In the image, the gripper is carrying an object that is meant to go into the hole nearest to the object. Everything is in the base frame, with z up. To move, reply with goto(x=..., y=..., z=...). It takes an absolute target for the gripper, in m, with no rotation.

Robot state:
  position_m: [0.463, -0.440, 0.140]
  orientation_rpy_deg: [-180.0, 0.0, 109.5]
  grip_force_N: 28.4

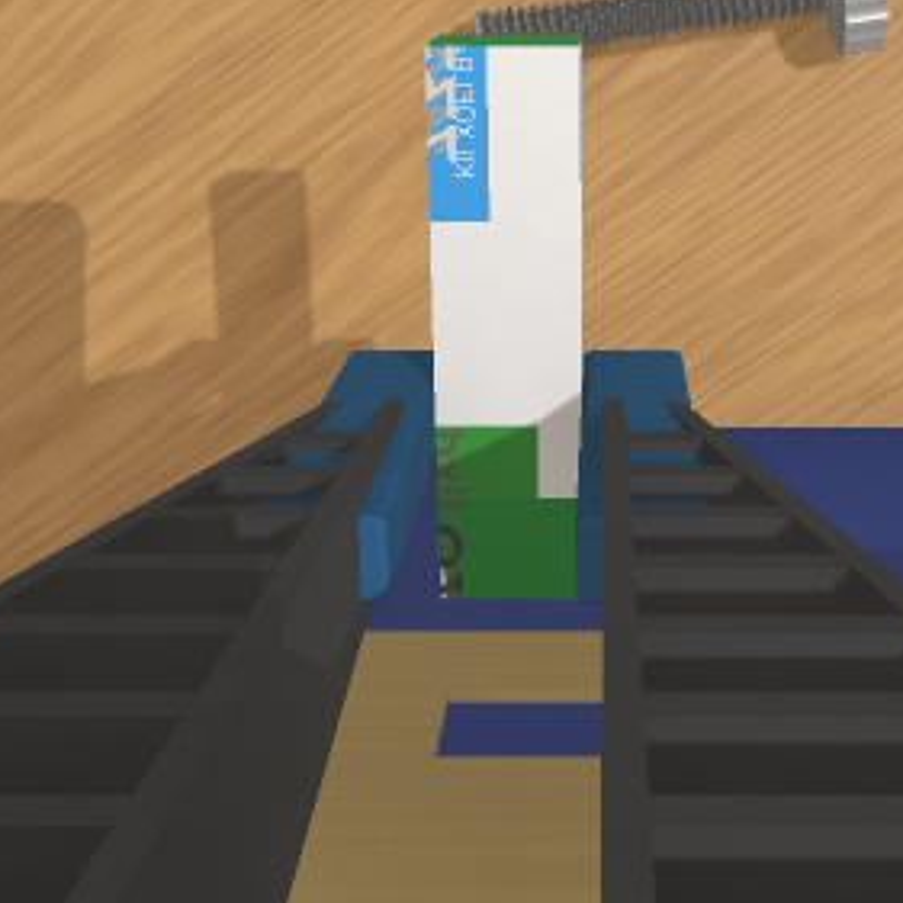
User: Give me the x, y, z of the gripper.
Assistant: [0.463, -0.440, 0.140]
